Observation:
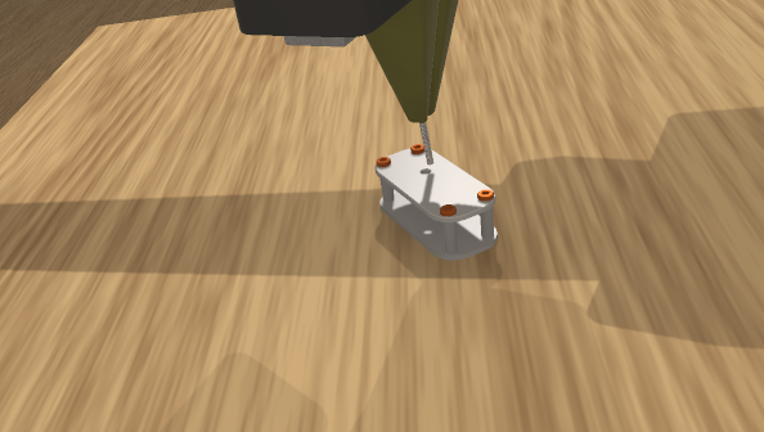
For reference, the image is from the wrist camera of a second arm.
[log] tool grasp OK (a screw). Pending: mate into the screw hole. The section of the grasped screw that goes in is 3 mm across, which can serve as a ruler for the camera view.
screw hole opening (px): (425, 171)
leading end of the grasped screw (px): (430, 163)
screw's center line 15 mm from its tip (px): (423, 129)
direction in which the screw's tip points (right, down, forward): [0.23, 0.78, 0.58]
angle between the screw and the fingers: 4.9 degrees
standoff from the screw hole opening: 3.1 mm
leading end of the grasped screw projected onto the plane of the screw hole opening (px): (431, 170)

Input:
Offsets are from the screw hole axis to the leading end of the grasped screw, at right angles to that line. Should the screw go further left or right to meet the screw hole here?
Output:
left

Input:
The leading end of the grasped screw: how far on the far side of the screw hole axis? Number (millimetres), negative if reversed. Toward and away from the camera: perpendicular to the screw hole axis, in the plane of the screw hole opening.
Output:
0.4

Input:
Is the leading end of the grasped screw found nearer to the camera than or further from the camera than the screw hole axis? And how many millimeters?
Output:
further, 0.4 mm

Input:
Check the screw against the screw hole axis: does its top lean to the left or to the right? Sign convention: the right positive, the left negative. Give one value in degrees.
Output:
-4.8

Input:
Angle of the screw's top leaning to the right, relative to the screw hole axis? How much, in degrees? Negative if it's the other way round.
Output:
-4.8

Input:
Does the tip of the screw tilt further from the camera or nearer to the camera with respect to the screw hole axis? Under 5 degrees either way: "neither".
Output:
neither
